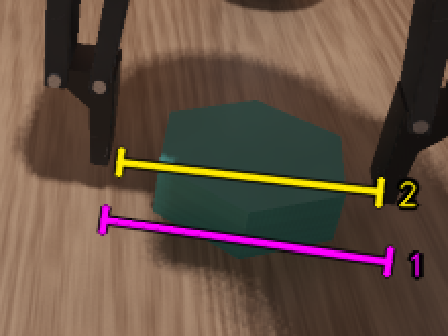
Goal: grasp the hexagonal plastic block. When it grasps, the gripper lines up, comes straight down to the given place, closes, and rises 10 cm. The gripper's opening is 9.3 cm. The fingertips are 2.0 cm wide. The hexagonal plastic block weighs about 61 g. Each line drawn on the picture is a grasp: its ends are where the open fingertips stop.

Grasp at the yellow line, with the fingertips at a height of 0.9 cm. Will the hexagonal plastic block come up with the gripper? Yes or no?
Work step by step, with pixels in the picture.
Open fingertips: (120, 162) and (379, 192)
Way in: clear.
The fingers overlap it by 1.1 cm from their tips.
Width at the pads: 6.3 cm
Once gripped, the pads press on it head-on.
Weight: about 61 g
Center of mass: (248, 173), 0.0 cm horizontally from the middle of where it's gripped
The pads can hold that.
Answer: Yes
